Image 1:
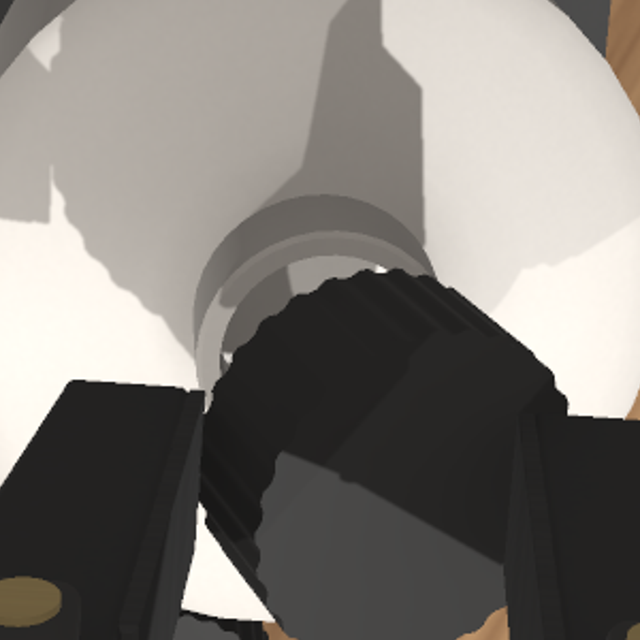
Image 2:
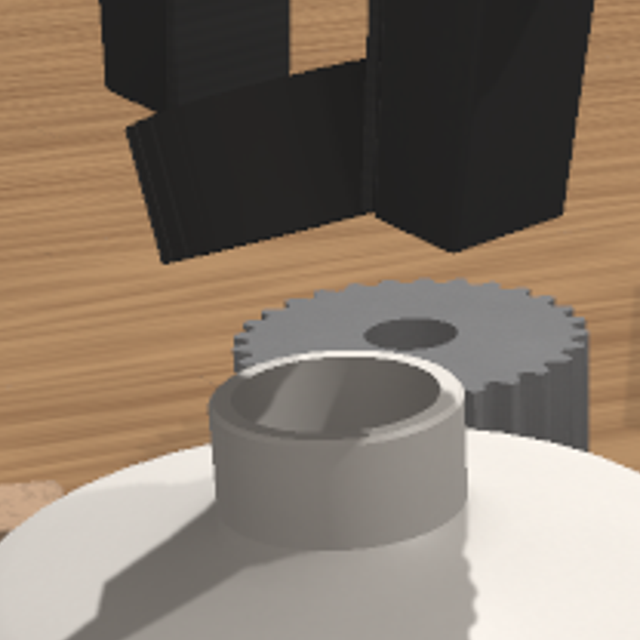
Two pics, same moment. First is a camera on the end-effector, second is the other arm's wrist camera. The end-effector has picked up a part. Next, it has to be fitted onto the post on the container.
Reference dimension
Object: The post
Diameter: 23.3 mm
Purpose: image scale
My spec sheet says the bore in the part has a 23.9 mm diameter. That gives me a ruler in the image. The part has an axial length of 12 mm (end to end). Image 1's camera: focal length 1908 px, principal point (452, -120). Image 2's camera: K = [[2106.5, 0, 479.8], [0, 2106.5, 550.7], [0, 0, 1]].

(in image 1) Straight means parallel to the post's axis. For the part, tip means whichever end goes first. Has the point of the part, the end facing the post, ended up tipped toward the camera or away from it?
Toward the camera

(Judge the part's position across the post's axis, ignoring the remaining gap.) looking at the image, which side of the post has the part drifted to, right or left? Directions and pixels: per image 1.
right

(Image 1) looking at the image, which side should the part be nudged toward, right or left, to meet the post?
left

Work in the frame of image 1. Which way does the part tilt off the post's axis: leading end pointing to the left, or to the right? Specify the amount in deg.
18.7 degrees left

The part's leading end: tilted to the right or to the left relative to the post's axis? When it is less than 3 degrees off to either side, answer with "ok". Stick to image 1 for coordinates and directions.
Left
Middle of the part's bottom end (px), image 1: (353, 428)
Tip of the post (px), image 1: (327, 357)
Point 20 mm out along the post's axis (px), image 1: (352, 461)
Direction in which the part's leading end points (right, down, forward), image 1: [-0.49, -0.21, 0.85]
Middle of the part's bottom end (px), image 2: (315, 226)
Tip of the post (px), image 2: (336, 392)
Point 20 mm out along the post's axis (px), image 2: (322, 176)
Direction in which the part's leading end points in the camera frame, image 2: [0.25, 0.96, 0.15]
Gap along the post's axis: 16 mm
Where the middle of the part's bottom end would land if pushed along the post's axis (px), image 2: (326, 393)
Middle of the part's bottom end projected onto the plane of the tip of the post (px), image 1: (334, 350)
